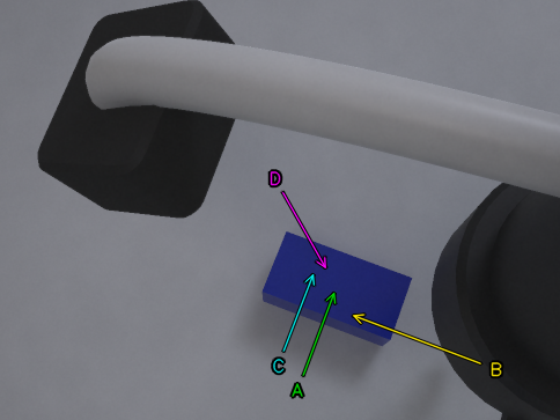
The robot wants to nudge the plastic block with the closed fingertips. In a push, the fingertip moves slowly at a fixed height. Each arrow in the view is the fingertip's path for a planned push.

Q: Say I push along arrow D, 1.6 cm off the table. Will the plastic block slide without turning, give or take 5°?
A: No.
